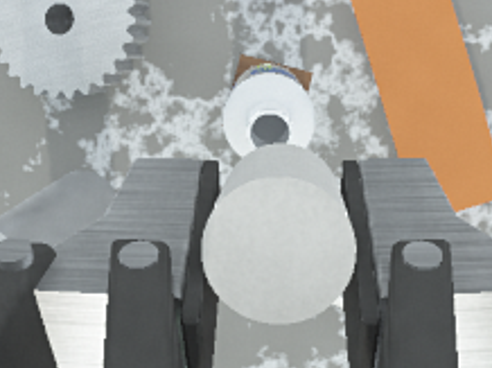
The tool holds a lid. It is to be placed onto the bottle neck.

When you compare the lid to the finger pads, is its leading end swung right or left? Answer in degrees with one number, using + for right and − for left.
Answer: +1

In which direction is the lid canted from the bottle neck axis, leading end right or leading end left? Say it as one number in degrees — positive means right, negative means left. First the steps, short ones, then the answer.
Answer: Leading end at (281, 200)
20 mm back along its center line: (279, 236)
If it were straight, that would be at (285, 239)
The difference has a component of 6.2 px left
At about 8.36 px/mm, that's 6.2 / 8.36 = 0.7 mm
Its rear end leans asin(0.7 / 20) = 2° that way, so its leading end points right
Answer: +2

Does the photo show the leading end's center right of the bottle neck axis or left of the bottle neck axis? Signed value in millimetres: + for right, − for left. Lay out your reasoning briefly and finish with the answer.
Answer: Leading end at (281, 200), bottle neck at (270, 133)
Gap along the axis ≈ 63.5 mm
Pushed straight on, it lands at (274, 136)
Its miss has a component of 4.4 px right
Scale that way ≈ 4.31 px/mm
Offset = 4.4 / 4.31 = 1.0 mm
Answer: +1.0

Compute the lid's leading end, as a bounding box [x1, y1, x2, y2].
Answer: [223, 143, 339, 256]

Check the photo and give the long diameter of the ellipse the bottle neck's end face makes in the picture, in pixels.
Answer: 48 px

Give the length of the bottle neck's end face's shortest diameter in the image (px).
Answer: 47 px

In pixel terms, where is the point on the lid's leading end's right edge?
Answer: (339, 200)

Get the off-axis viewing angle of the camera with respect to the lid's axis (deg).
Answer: 12°

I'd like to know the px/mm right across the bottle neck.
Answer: 4.3
